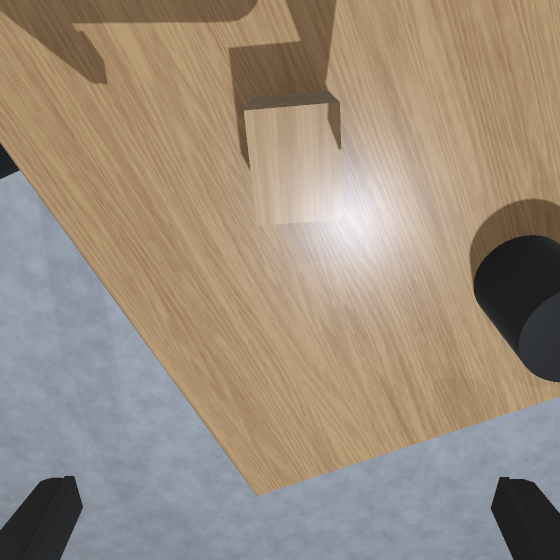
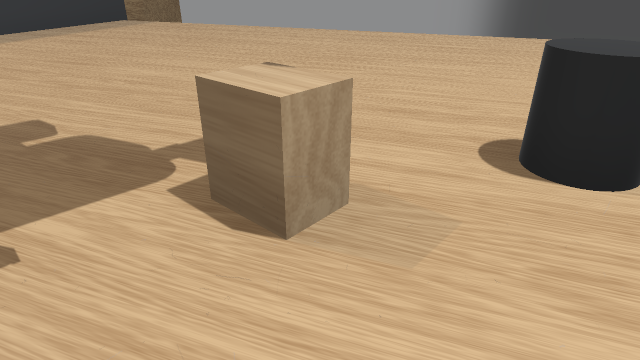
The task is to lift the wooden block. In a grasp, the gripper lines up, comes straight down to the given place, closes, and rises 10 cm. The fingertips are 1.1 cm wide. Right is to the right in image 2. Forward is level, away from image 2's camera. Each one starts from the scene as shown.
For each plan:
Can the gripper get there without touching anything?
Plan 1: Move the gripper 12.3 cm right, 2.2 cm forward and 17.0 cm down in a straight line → No
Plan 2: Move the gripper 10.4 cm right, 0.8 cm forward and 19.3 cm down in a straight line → No
